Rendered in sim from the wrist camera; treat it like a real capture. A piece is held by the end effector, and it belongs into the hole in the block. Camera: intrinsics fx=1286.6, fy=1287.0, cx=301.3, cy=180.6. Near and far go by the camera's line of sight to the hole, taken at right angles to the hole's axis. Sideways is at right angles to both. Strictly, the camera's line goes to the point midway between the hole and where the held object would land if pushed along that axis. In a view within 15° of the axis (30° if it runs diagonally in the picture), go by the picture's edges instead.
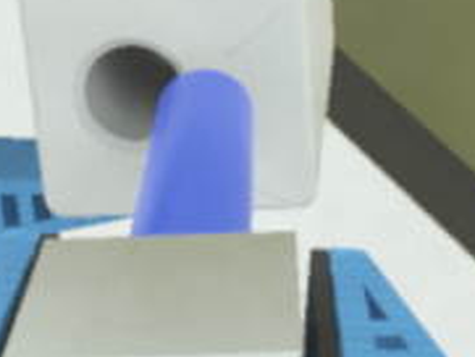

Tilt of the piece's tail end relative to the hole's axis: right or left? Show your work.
Tip at (206, 110)
50 mm back along its center line: (188, 262)
If it were straight, that would be at (152, 251)
The difference has a component of 37.3 px right
At about 8.98 px/mm, that's 37.3 / 8.98 = 4.2 mm
Its tail end leans asin(4.2 / 50) = 5° that way, so its tip points left
Answer: Right
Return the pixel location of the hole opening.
(132, 96)
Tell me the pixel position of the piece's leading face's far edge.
(192, 139)
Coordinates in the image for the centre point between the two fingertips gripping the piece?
(183, 306)
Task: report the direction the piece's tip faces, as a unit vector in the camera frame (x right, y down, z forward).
[-0.03, -0.39, 0.92]
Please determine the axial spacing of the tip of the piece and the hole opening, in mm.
6.1
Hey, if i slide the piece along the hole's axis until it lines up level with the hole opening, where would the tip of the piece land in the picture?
(211, 98)
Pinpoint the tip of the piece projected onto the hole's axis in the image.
(125, 109)
